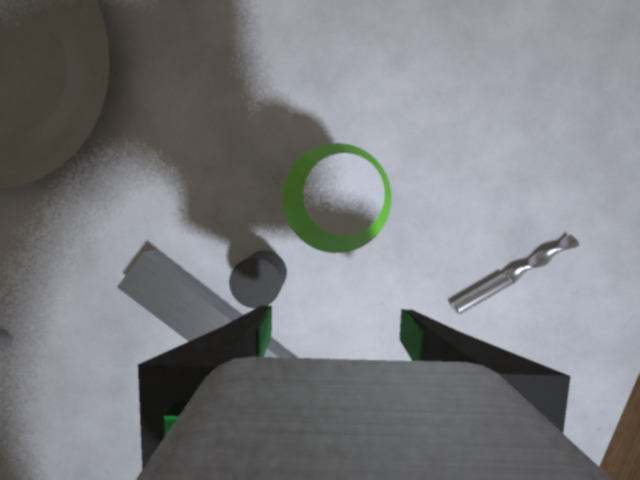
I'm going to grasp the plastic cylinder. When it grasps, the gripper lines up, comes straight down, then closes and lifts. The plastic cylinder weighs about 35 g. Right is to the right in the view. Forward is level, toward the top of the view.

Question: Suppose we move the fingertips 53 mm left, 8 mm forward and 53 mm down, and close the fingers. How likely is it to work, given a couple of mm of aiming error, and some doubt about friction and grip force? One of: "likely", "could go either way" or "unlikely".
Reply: could go either way
